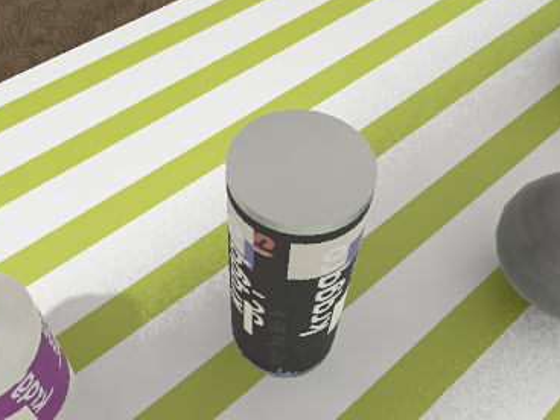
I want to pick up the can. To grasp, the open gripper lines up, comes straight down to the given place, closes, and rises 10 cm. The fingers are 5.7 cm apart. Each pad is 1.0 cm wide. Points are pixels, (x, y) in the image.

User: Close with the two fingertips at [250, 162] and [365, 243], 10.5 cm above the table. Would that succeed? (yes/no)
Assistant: yes
